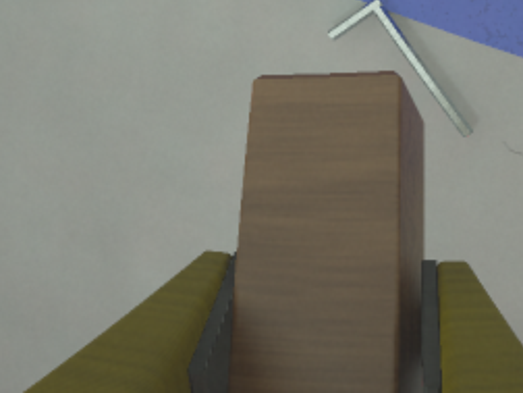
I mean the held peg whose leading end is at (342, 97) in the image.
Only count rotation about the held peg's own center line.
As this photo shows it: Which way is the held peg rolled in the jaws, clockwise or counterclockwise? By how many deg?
10° counterclockwise
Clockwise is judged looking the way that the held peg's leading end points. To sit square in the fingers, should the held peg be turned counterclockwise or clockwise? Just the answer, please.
Clockwise
